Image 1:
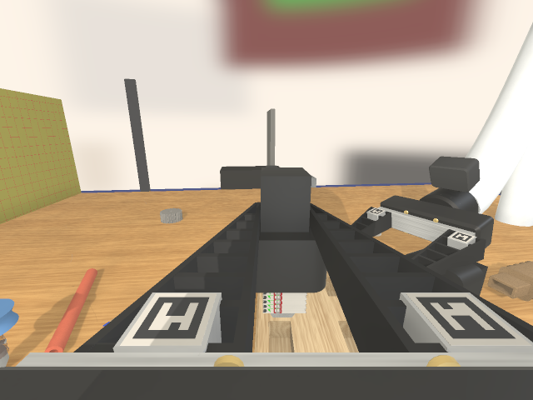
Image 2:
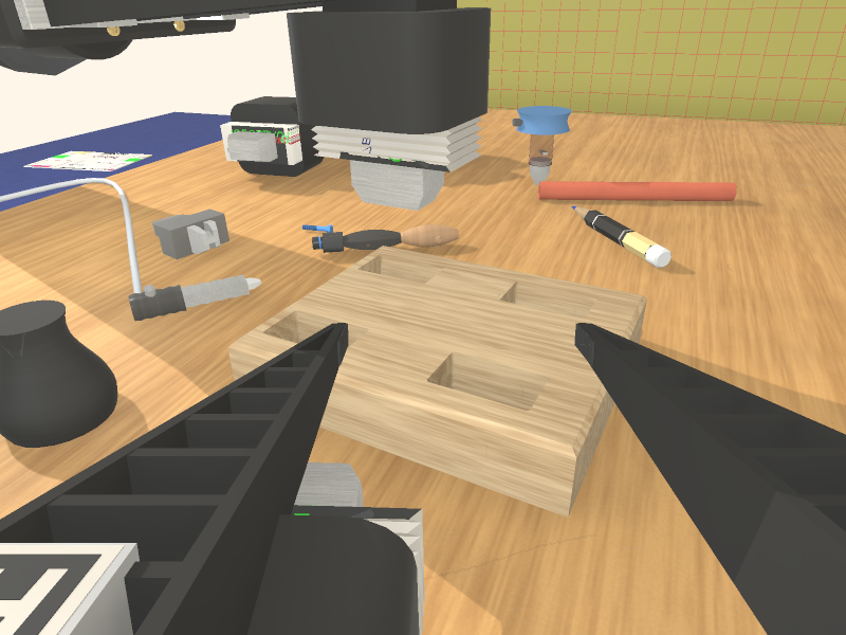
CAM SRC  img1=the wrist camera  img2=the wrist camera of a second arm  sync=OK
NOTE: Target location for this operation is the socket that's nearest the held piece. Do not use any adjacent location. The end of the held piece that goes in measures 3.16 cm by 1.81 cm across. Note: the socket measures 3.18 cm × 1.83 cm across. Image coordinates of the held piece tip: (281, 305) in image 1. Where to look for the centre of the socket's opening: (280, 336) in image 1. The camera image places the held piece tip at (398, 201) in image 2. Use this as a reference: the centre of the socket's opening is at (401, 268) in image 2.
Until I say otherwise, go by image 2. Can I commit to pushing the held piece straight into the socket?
Yes. It's lined up and straight, so slide it straight in.
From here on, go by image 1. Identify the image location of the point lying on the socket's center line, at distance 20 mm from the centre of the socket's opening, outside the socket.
(281, 314)
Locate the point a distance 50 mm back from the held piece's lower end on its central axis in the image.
(282, 243)
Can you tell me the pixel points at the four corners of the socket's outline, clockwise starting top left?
(268, 320), (290, 320), (294, 354), (269, 354)
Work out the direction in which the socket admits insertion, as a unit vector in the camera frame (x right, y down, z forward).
[0.00, 0.96, 0.27]
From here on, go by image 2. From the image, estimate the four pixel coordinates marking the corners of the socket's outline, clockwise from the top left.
(357, 269), (380, 253), (445, 266), (424, 284)
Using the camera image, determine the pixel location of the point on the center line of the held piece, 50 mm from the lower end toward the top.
(393, 62)
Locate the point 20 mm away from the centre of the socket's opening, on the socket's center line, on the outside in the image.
(399, 222)
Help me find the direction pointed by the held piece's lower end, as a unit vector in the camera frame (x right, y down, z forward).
[0.02, 0.88, 0.48]
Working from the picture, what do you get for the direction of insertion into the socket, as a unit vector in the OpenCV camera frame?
[0.02, 0.88, 0.48]
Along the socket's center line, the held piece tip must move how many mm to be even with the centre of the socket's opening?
28.6 mm
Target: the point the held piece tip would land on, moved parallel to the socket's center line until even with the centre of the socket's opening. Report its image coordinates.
(401, 268)
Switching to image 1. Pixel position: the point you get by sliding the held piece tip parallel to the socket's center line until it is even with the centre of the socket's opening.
(280, 336)
